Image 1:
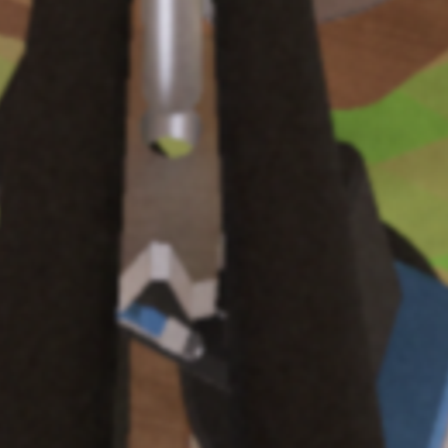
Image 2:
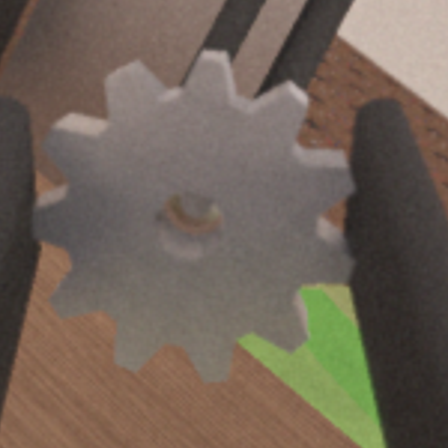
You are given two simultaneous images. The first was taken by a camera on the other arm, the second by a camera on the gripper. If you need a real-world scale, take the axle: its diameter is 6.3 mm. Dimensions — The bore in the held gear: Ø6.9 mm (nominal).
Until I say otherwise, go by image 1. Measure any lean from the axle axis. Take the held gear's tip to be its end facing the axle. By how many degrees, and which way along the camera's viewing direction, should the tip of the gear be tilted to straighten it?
6° away from the camera
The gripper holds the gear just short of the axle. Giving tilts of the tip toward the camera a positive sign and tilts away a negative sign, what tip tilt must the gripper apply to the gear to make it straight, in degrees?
-6°
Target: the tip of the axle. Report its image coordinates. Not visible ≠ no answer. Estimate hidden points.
(172, 99)
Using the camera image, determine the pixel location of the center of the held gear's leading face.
(170, 127)
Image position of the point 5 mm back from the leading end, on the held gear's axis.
(170, 151)
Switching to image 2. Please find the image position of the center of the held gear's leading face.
(196, 204)
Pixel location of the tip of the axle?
(196, 201)
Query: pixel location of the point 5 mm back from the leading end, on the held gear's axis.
(191, 216)
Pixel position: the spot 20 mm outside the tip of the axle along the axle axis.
(191, 240)
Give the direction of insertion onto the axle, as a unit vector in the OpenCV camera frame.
[0.01, -0.06, 1.00]
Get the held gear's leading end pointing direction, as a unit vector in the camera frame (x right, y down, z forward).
[0.08, -0.15, 0.99]
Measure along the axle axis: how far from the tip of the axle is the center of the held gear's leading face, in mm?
4 mm
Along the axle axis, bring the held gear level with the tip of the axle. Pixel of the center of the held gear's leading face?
(197, 197)
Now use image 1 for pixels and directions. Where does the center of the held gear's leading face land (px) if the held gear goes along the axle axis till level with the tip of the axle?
(170, 102)
